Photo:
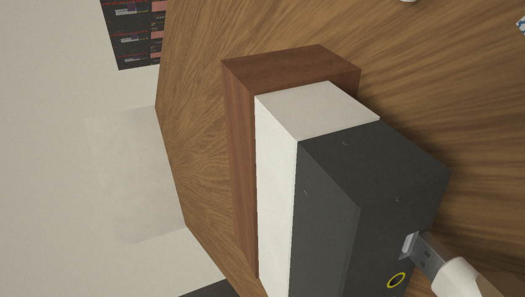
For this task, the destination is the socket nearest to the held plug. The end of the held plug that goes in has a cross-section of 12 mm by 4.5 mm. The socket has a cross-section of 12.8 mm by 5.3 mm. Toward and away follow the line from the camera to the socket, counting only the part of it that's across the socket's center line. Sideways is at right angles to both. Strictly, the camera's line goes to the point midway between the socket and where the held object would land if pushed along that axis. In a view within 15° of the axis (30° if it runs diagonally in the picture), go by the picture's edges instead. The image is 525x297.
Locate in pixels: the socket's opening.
(408, 245)
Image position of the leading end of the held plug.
(417, 243)
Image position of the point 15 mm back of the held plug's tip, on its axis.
(453, 280)
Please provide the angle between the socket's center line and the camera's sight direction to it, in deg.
67.5°
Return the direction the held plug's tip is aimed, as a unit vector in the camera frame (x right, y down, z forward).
[-0.39, -0.55, 0.74]
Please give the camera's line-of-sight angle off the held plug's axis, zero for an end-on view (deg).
68.8°
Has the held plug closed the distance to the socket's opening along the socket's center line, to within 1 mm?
Yes
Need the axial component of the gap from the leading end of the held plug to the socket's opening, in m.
0.000 m
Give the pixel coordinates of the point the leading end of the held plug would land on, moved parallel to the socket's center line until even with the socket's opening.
(417, 243)
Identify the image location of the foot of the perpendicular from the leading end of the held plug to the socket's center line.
(409, 246)
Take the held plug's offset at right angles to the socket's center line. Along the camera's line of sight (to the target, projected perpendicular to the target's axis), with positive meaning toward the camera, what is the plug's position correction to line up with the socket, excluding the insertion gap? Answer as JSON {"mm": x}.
{"mm": 3}
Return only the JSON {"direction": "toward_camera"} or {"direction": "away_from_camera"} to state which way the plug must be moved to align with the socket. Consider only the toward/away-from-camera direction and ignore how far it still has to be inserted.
{"direction": "toward_camera"}
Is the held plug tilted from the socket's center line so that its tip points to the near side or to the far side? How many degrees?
Near side, 0.7°
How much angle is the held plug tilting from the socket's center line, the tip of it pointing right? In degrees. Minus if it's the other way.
1.3
